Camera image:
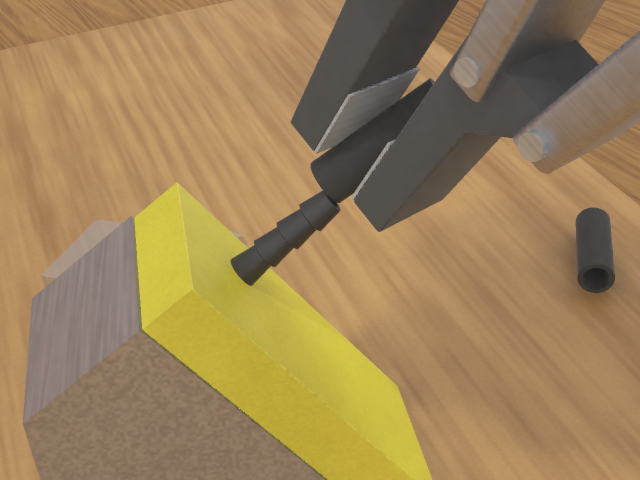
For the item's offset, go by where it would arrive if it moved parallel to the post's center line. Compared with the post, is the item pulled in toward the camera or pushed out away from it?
Pushed out

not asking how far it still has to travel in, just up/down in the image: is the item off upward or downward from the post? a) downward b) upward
b

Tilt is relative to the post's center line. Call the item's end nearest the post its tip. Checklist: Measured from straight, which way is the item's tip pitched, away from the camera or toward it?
The tip is pitched 3° away from the camera.

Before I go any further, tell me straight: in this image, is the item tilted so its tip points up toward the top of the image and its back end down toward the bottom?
Yes

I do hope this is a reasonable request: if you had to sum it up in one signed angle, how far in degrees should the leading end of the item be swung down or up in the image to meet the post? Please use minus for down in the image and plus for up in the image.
-4°

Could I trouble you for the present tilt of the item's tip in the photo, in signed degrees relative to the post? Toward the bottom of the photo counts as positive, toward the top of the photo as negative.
-4°
